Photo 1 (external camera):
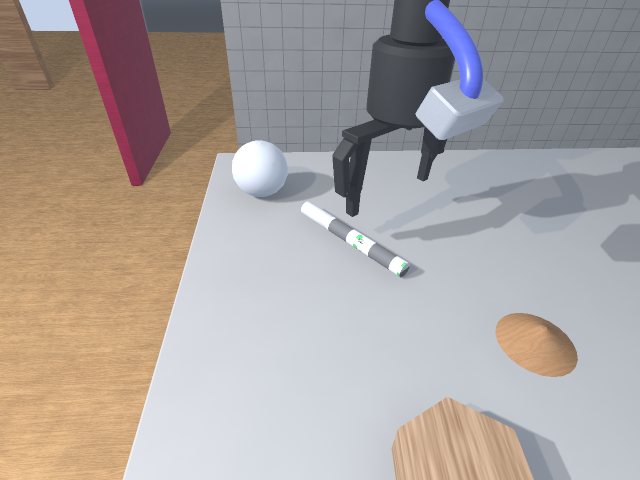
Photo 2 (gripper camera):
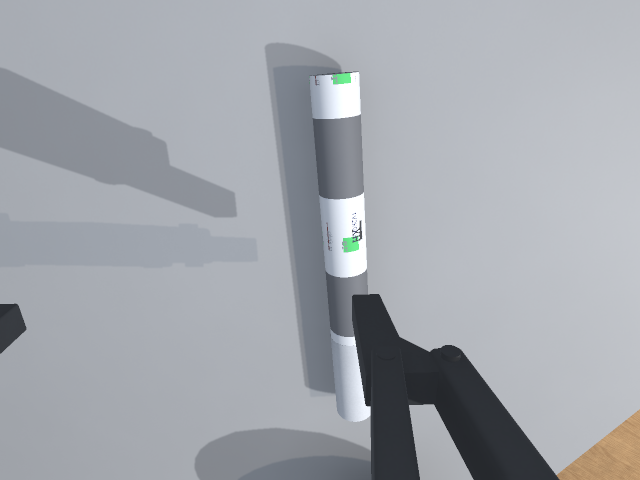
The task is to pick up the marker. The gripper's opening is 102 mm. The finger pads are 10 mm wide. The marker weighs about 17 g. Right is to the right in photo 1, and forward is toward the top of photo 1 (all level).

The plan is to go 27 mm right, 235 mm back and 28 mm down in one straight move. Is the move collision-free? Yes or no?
No
